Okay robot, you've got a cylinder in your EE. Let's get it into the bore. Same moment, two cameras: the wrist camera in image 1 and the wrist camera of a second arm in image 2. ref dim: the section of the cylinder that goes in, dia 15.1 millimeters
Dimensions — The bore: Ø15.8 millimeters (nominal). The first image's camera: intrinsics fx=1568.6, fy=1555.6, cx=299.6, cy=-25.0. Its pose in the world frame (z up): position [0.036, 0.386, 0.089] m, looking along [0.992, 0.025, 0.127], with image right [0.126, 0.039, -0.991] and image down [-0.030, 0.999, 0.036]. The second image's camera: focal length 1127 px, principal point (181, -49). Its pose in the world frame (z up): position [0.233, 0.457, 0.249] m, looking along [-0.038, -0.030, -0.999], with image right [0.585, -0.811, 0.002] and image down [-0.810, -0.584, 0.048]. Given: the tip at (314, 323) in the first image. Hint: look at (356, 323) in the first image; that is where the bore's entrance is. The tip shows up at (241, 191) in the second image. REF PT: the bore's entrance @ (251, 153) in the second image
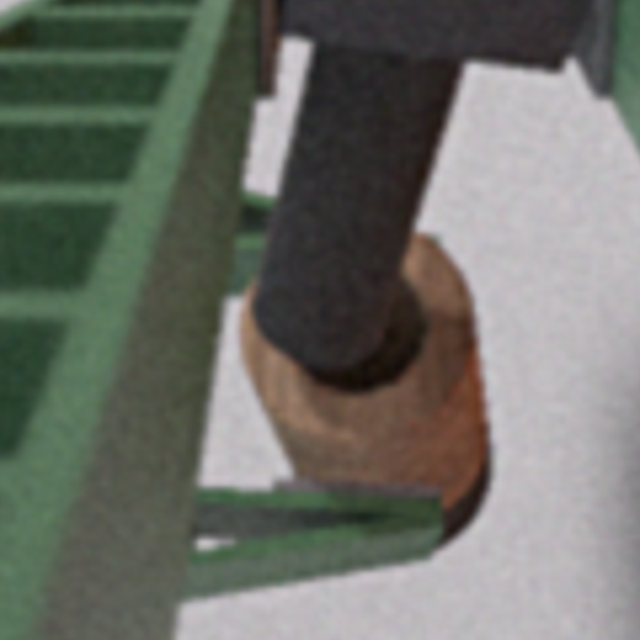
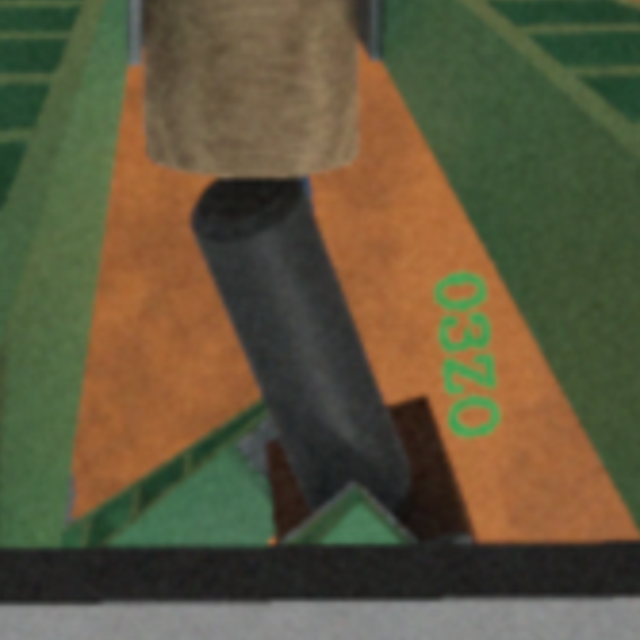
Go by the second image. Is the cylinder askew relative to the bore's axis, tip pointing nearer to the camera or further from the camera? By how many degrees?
nearer, 19.0°
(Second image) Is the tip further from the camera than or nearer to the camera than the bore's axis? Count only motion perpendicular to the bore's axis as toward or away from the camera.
nearer
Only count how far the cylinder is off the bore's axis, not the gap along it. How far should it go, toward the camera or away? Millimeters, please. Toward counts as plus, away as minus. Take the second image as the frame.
-4.2 mm
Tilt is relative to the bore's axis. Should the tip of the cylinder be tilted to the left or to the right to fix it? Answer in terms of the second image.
The tip should be tilted to the right.
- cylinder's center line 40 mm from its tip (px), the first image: (390, 48)
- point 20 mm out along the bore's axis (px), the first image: (334, 248)
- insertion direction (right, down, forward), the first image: [0.14, 0.57, 0.81]
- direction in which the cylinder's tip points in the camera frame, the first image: [-0.18, 0.80, 0.58]
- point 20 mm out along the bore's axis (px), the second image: (253, 309)
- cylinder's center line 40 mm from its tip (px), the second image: (338, 434)
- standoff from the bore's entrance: 3.9 mm
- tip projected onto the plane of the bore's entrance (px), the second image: (241, 160)
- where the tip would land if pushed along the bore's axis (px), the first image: (319, 337)
